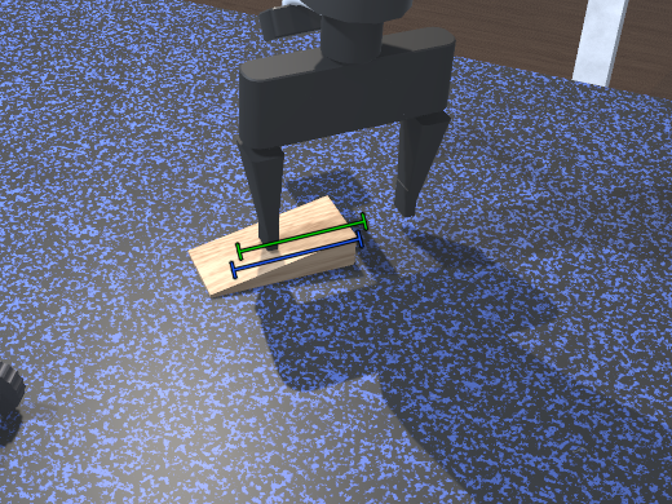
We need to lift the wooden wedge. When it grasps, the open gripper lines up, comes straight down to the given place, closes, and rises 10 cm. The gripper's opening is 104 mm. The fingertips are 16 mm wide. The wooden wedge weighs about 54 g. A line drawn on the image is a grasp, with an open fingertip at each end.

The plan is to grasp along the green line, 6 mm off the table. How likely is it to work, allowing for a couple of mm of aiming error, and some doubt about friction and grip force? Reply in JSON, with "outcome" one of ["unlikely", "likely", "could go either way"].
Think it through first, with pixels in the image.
Open fingertips: (239, 251) and (364, 221)
Way in: a finger hits the wooden wedge at (242, 253).
Answer: {"outcome": "unlikely"}
